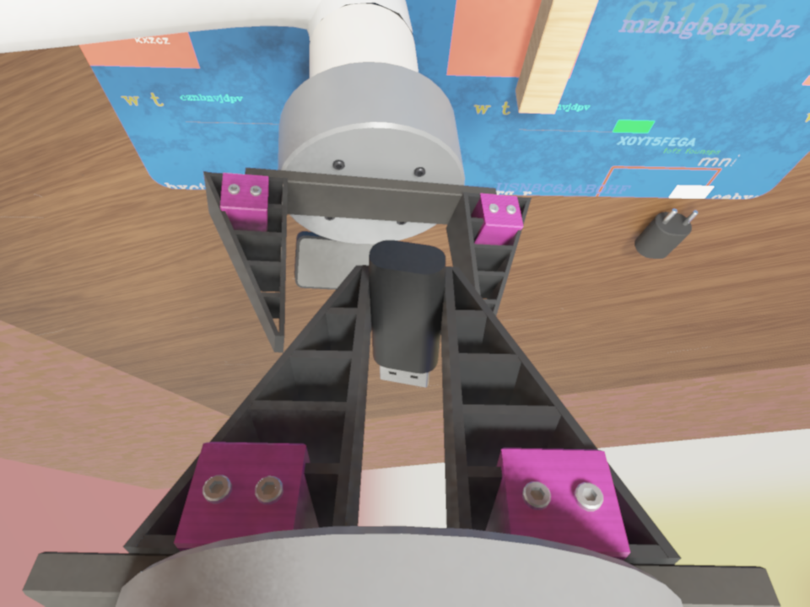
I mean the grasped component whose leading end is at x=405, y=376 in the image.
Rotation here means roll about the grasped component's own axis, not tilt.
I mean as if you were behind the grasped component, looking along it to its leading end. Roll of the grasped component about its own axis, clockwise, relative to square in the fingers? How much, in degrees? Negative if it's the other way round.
11
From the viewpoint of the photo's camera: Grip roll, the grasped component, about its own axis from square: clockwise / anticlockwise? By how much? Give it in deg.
11° clockwise
